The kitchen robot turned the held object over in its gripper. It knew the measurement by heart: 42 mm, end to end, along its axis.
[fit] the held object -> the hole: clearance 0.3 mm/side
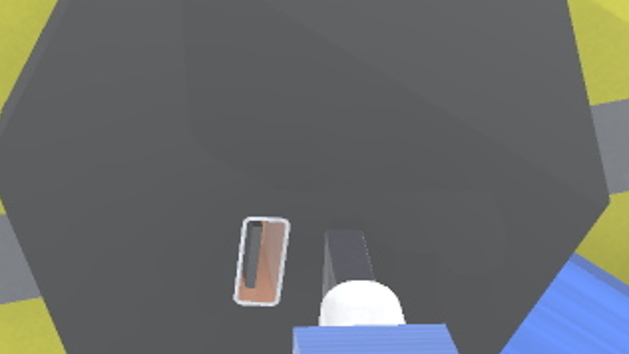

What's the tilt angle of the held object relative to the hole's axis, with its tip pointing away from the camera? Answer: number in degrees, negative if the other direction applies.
-0.4

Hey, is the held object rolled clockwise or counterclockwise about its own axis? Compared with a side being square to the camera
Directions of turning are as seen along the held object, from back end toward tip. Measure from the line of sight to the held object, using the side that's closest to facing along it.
Clockwise

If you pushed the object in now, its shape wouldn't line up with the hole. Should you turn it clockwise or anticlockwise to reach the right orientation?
Turn it clockwise.

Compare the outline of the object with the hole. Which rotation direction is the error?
Counterclockwise

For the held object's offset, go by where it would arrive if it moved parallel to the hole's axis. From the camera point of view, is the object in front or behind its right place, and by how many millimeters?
In front, 0.7 mm

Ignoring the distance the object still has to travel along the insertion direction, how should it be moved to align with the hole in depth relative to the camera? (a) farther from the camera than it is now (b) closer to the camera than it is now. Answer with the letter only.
a
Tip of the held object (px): (341, 269)
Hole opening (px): (261, 261)
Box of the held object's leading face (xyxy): [321, 228, 362, 308]
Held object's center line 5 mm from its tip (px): (347, 297)
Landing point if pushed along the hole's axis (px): (331, 240)
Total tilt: 4.6°
